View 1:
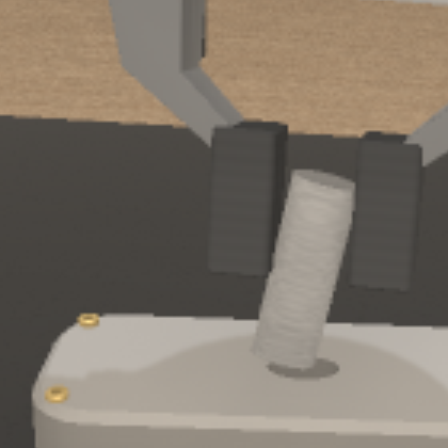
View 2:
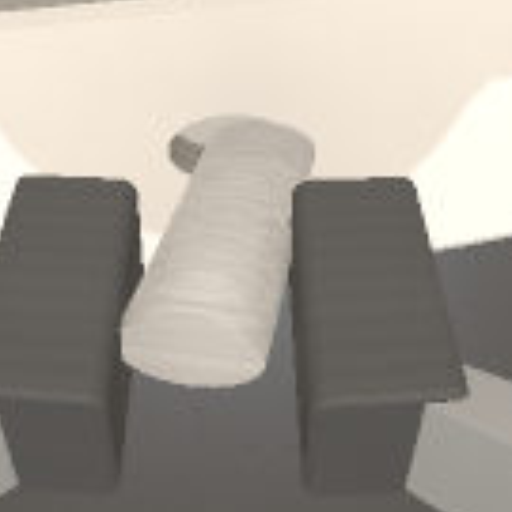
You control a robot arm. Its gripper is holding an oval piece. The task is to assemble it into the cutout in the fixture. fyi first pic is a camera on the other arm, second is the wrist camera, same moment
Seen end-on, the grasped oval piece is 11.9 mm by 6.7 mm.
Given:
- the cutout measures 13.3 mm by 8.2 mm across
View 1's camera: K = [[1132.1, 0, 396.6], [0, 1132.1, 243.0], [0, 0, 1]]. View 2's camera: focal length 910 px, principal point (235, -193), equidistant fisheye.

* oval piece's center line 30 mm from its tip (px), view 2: (202, 313)
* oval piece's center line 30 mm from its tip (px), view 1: (319, 208)

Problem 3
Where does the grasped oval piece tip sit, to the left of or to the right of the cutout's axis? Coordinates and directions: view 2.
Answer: right

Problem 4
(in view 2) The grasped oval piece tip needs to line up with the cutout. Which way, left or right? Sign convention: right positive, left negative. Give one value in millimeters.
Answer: -3.8
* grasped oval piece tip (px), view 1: (282, 356)
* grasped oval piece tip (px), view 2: (261, 148)

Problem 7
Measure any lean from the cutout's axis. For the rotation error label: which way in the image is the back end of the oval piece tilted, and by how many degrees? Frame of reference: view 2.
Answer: Left, 10°

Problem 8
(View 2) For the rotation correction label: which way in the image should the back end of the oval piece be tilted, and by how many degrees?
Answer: Right, 10°
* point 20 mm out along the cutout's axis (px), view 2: (225, 236)
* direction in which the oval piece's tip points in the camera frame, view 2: [0.18, -0.11, 0.98]
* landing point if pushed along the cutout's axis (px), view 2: (260, 139)
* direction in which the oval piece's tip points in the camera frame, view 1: [-0.25, 0.89, 0.37]

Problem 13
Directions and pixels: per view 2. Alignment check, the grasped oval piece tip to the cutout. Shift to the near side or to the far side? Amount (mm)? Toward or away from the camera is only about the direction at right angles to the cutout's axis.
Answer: far side, 1.0 mm
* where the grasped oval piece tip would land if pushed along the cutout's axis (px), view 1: (282, 368)
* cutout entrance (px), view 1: (303, 367)
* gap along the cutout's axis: 2.4 mm

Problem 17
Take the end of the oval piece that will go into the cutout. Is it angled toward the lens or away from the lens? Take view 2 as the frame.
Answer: Toward the lens
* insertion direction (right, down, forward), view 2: [0.00, -0.06, 1.00]

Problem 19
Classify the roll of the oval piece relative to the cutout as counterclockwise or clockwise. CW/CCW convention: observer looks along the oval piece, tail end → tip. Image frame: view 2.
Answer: clockwise

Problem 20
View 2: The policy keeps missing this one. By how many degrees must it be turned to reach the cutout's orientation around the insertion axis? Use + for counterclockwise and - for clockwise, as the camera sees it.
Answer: 8°
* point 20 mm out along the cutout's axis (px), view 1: (307, 270)
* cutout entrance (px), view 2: (227, 147)
